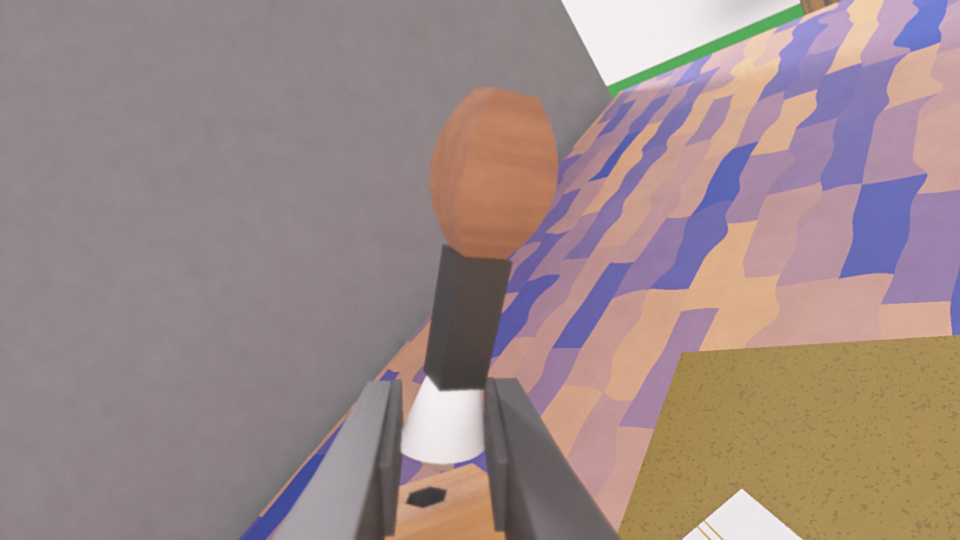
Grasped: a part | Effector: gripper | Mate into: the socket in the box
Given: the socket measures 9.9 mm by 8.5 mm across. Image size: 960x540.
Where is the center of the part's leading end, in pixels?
[438, 461]
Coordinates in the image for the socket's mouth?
[426, 496]
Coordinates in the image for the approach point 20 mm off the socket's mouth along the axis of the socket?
[416, 415]
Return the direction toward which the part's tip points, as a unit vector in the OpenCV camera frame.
[-0.18, 0.95, 0.25]
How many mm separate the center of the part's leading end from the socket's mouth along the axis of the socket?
7.8 mm
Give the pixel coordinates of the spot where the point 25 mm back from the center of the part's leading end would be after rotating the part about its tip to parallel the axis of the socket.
[425, 358]
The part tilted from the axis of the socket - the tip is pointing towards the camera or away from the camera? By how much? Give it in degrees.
13° away
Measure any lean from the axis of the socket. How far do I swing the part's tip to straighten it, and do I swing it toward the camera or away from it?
13°, toward the camera
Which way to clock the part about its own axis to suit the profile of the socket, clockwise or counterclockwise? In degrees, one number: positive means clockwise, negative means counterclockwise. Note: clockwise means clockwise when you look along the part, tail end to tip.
0
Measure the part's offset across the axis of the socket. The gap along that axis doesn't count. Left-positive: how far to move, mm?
3.7 mm
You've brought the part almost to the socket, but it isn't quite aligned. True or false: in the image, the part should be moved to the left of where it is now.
True
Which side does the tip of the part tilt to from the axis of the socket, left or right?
left
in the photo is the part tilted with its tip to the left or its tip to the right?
left
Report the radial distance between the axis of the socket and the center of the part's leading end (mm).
3.7
